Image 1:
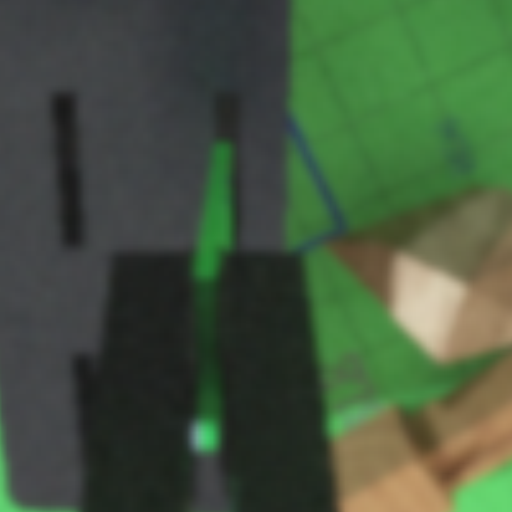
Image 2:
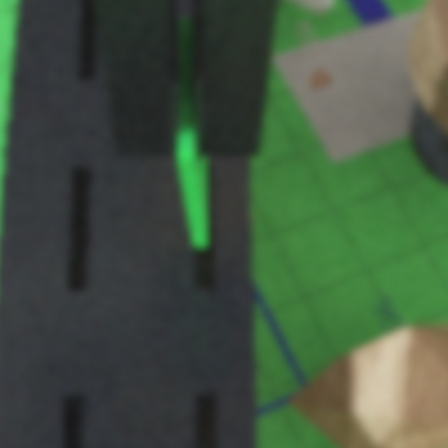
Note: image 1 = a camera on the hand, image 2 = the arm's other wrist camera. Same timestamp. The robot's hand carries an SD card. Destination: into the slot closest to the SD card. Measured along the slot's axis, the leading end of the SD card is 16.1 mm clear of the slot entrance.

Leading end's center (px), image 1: [223, 224]
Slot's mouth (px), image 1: [227, 173]
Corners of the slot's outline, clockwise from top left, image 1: [214, 93], [240, 93], [239, 249], [215, 249]
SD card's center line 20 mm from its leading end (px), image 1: [213, 307]
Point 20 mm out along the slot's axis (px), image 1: [225, 243]
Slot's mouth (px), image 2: [204, 224]
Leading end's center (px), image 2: [200, 182]
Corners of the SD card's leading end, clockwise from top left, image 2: [193, 122], [205, 121], [207, 245], [194, 246]
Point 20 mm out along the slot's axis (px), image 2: [201, 175]
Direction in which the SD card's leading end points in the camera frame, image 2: [0.09, 0.33, 0.94]
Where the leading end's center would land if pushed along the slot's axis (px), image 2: [202, 220]
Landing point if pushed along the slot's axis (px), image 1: [225, 170]
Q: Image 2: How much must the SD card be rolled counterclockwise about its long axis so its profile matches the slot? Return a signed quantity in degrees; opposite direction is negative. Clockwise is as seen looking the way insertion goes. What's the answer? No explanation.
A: 0
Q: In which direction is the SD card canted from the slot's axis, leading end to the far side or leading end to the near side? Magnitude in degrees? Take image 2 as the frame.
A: 0 degrees
